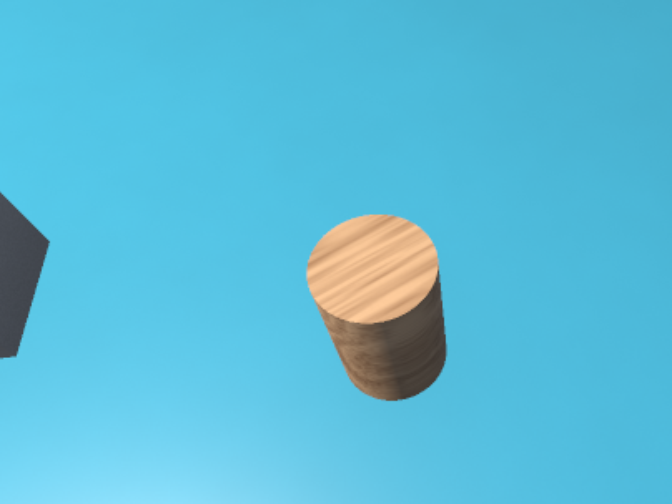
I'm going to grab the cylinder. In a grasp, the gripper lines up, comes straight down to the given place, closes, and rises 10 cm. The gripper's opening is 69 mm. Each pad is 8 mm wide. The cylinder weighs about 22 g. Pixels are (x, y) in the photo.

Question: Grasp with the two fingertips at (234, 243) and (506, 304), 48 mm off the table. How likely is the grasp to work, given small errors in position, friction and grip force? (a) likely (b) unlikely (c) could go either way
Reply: c
